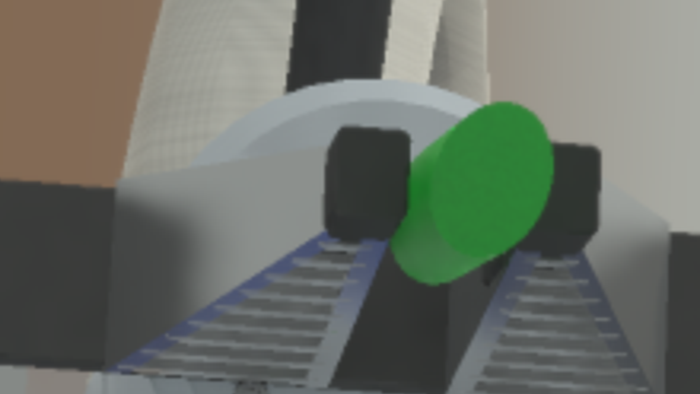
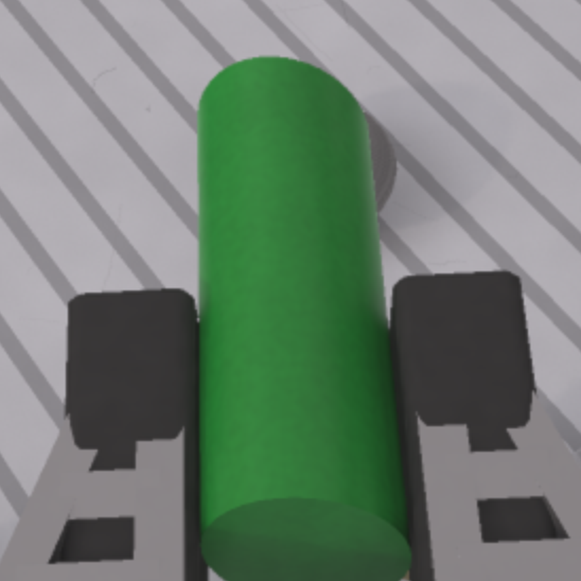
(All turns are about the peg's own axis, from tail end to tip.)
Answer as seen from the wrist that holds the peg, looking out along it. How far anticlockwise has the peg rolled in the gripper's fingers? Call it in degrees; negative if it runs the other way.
17.0

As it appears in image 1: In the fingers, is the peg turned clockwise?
yes

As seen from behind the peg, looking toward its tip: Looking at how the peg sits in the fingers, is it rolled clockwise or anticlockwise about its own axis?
anticlockwise
